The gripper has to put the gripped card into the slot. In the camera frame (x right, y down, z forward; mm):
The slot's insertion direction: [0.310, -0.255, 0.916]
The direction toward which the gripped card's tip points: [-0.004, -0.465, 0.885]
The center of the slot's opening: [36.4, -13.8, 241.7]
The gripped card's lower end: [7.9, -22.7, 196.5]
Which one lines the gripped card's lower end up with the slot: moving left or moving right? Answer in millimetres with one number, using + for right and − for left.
14

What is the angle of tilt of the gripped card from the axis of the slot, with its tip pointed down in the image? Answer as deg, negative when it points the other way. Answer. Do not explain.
-12

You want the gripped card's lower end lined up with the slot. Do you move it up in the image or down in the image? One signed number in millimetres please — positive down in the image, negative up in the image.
21

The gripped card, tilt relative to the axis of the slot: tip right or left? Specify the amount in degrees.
left, 18°
